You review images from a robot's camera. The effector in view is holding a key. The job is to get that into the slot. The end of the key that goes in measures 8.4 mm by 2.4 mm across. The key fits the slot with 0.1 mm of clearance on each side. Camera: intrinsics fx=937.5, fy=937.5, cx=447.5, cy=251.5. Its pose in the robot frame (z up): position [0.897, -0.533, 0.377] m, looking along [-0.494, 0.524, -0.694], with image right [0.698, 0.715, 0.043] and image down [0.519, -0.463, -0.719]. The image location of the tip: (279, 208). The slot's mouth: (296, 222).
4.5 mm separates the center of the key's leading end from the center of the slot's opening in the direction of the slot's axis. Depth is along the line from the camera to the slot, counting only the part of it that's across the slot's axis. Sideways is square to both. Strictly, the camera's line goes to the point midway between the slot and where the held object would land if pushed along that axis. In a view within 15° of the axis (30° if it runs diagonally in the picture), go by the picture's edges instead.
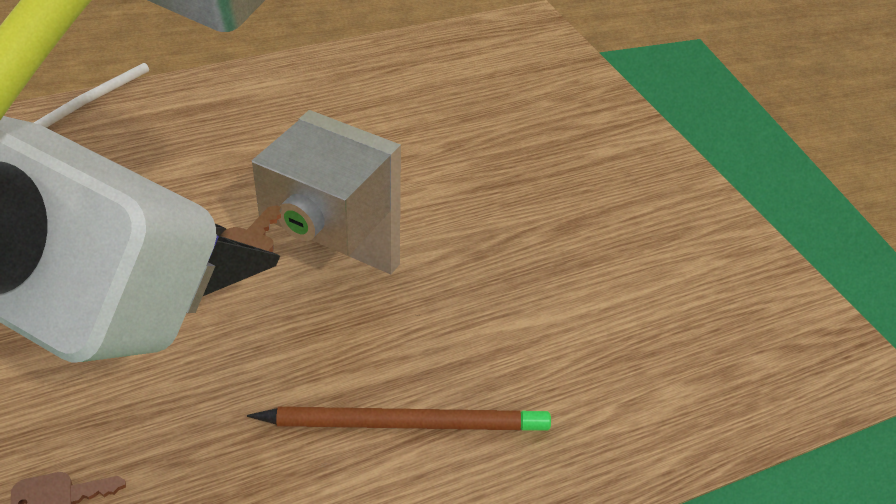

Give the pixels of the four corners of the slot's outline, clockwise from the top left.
(288, 217), (303, 223), (303, 227), (289, 221)
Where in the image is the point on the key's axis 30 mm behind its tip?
(246, 243)
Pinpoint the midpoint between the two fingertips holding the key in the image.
(247, 245)
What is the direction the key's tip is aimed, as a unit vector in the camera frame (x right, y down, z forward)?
[0.36, -0.57, 0.74]
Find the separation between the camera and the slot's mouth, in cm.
46.6 cm
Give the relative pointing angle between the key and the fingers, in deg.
37 deg
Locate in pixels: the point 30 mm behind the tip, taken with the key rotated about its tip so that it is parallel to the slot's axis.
(239, 244)
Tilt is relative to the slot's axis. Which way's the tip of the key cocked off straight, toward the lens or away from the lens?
Away
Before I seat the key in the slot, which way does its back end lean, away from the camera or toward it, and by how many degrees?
Toward the camera, by 8 degrees.
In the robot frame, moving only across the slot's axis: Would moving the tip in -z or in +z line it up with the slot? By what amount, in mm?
-z, 10.1 mm
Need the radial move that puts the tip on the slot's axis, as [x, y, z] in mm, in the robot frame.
[5.6, 1.7, -10.1]
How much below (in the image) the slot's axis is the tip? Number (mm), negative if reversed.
-10.7
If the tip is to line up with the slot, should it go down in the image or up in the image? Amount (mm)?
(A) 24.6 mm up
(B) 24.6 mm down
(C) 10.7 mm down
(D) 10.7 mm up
C
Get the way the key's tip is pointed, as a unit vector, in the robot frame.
[-0.41, 0.91, -0.09]
